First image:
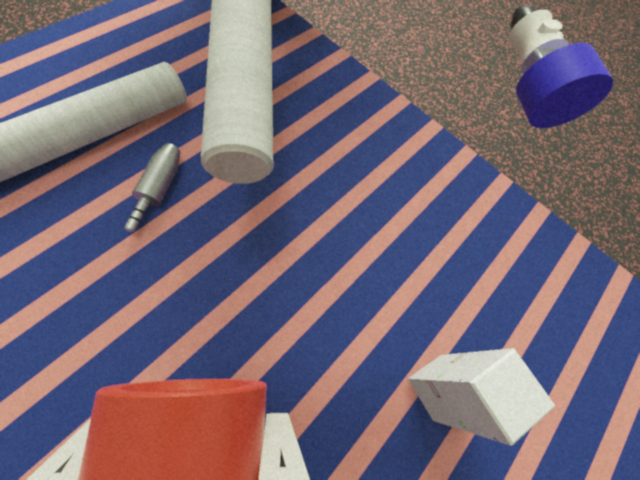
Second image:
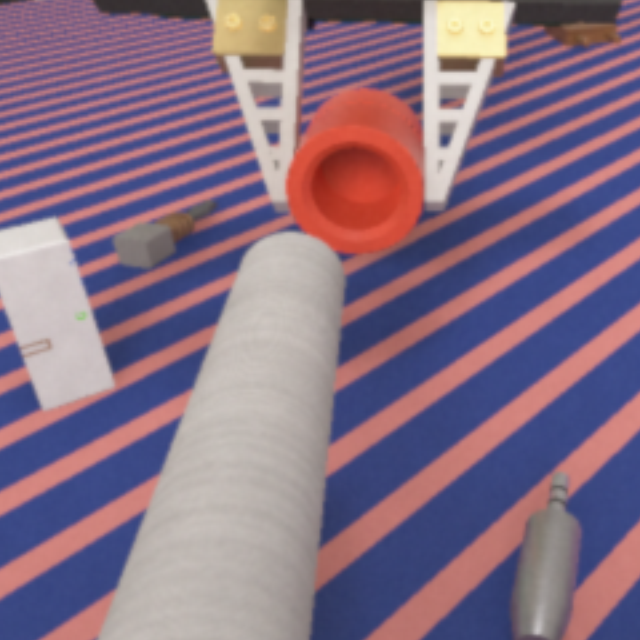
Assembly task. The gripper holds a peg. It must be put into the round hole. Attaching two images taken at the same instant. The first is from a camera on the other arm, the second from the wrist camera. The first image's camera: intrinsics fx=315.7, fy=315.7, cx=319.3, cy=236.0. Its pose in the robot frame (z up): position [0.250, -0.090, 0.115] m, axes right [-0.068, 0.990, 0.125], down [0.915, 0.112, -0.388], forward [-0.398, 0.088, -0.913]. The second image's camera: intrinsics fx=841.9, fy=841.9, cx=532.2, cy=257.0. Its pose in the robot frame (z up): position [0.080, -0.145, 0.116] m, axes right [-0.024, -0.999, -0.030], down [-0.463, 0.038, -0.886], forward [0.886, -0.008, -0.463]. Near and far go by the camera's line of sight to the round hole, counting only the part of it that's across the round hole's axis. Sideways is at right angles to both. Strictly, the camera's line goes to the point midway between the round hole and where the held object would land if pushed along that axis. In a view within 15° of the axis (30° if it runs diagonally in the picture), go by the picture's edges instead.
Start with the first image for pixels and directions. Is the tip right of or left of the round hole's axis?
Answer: Right

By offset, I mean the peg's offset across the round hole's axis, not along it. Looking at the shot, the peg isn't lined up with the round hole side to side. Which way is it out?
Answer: Right

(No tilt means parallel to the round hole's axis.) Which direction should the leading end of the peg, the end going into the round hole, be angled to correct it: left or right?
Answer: left

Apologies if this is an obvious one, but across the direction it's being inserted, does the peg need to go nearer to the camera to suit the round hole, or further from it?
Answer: further

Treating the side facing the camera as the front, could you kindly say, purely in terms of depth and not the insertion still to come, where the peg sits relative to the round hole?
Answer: In front of it
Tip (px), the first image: [237, 168]
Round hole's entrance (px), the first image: [189, 385]
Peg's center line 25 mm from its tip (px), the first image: [240, 88]
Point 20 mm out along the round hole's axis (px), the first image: [201, 285]
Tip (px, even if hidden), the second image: [293, 277]
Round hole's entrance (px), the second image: [355, 192]
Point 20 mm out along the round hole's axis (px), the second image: [346, 226]
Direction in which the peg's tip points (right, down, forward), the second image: [-0.16, -0.39, 0.90]
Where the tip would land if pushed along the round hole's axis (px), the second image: [326, 181]
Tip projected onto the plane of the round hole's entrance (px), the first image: [216, 385]

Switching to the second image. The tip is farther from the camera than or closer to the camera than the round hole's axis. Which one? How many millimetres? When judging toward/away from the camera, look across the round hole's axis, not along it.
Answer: 0.5 mm closer

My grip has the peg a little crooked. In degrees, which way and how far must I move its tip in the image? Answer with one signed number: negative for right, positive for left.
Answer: -3°

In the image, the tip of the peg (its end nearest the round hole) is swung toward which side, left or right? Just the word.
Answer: left
